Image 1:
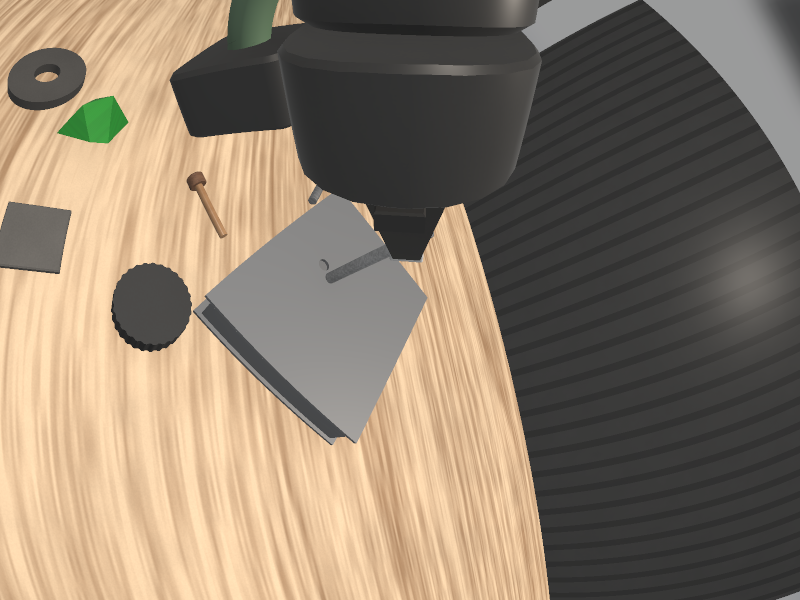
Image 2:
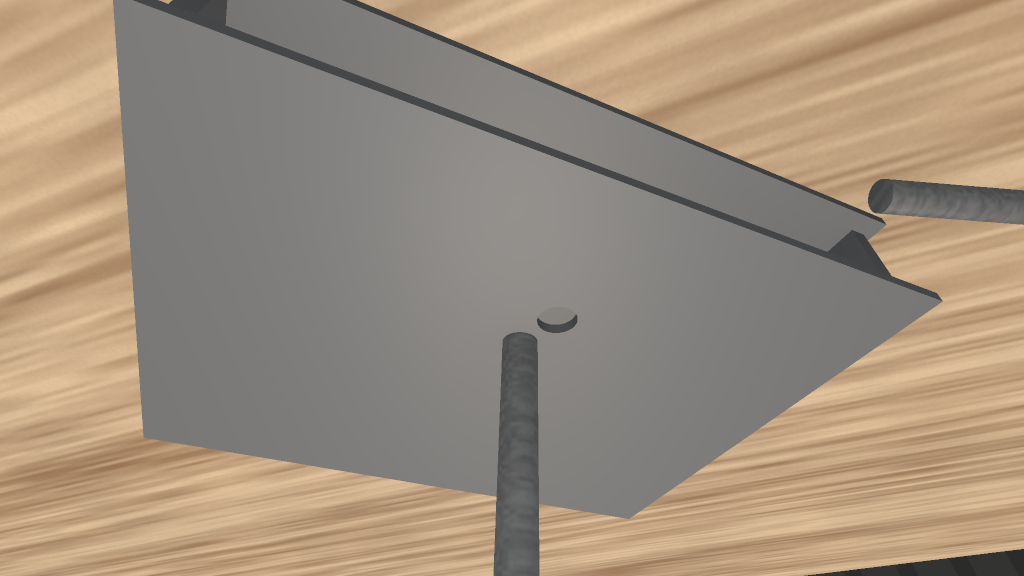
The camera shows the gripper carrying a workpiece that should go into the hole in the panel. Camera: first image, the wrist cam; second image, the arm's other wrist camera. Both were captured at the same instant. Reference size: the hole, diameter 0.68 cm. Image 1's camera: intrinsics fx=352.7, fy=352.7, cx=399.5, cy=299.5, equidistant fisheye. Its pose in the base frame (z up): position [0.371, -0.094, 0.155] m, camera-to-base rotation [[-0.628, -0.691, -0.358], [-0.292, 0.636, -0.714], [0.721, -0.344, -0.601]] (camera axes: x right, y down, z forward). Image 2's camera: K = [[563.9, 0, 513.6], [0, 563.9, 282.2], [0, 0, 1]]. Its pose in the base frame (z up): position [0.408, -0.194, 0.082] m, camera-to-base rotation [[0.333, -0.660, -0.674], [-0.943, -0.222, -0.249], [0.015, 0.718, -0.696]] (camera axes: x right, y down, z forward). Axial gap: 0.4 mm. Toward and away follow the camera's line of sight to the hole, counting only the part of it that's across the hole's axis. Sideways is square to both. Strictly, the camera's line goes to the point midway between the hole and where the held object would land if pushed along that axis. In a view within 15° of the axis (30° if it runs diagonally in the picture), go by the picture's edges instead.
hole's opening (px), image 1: (323, 264)
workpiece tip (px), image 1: (329, 278)
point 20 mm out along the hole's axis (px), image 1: (347, 248)
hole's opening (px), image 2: (557, 320)
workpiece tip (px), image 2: (520, 342)
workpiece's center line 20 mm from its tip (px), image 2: (518, 454)
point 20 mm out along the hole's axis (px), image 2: (566, 427)
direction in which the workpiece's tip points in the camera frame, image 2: [0.02, -0.77, 0.63]
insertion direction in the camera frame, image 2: [-0.01, -0.72, 0.70]
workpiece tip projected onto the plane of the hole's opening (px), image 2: (520, 340)
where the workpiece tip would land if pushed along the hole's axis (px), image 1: (329, 278)

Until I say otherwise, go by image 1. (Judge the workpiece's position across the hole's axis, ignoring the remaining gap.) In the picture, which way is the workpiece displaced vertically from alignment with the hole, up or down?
Down

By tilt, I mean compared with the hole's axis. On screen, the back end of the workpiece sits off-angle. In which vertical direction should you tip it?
Up

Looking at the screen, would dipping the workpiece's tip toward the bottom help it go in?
Yes

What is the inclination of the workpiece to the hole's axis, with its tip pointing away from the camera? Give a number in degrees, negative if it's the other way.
-1

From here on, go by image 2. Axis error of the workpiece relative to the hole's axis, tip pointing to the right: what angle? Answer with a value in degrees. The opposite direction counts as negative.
2
